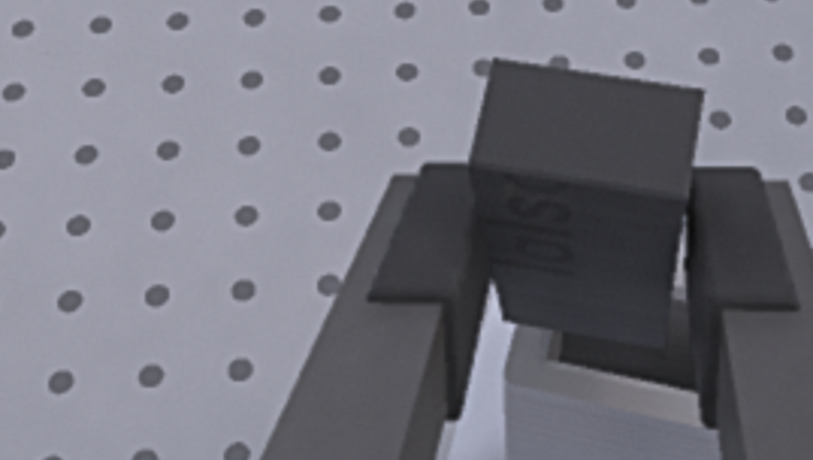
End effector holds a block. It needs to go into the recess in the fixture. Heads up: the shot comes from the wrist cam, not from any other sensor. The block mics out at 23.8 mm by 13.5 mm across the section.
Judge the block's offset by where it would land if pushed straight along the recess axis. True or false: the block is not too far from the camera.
False

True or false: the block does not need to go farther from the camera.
True

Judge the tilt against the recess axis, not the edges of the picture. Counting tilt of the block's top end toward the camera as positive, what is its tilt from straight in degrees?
6°

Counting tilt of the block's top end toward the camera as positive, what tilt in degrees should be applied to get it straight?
-6°

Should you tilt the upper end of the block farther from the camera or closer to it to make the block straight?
farther

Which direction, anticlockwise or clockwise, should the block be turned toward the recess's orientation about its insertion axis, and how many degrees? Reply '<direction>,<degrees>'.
clockwise,2

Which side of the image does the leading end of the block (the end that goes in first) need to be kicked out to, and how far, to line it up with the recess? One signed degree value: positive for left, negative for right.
3°

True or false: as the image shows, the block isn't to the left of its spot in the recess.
False

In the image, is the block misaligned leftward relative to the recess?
Yes

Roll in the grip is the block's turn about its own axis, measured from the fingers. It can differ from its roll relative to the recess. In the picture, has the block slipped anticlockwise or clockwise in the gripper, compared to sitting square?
clockwise
